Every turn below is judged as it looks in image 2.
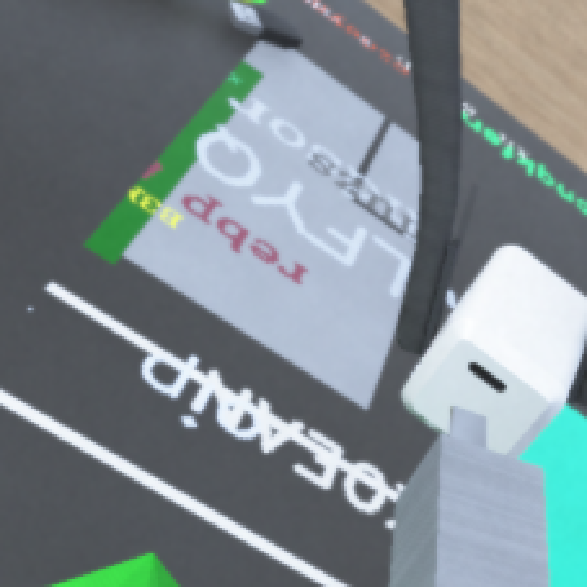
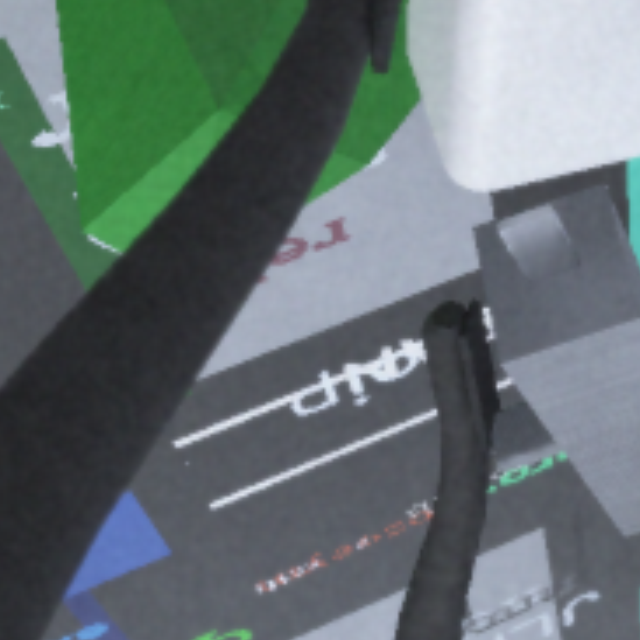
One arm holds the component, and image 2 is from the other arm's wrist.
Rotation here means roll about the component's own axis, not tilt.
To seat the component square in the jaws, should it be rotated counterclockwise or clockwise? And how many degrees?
24.1° clockwise
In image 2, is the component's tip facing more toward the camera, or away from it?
Toward
